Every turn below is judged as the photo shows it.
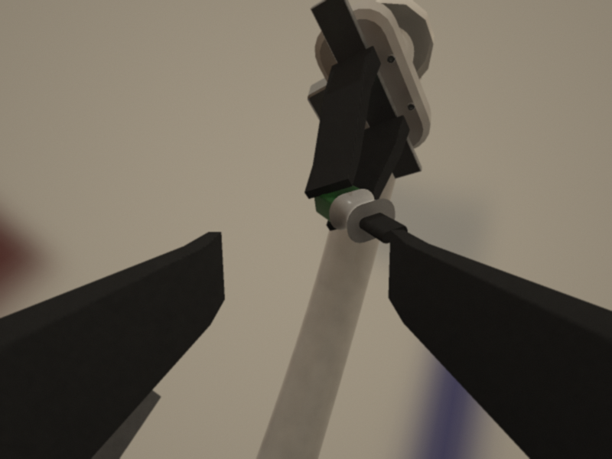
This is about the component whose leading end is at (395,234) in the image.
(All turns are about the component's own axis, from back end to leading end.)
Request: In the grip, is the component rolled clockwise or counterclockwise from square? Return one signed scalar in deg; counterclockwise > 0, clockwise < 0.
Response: -24.5
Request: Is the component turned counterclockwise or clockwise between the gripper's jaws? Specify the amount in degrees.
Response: Clockwise, 24.5°
